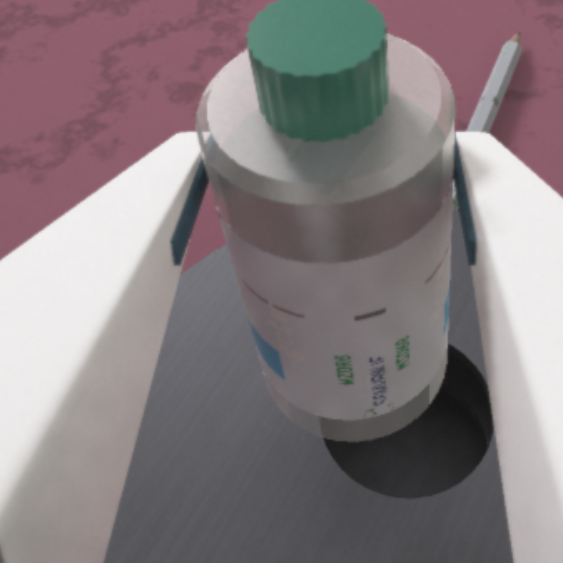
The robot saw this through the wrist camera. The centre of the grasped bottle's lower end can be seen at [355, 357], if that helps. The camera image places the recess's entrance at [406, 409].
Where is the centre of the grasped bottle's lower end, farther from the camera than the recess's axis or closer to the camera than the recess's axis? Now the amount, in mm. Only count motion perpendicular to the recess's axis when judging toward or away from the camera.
Closer, 3 mm

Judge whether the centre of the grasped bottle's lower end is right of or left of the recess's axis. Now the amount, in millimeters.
Left, 11 mm

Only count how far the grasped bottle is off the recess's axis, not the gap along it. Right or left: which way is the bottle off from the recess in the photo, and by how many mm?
Left, 11 mm

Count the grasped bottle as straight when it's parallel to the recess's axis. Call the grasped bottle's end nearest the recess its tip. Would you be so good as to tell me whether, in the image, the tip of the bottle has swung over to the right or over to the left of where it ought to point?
It has swung 2° over to the right.
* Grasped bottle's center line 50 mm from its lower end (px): [336, 202]
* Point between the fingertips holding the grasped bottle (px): [333, 141]
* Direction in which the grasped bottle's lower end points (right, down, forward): [0.05, 0.72, 0.70]
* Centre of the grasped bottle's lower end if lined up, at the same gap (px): [408, 346]
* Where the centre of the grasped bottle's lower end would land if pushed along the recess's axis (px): [358, 419]
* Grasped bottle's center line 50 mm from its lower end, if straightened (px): [346, 199]
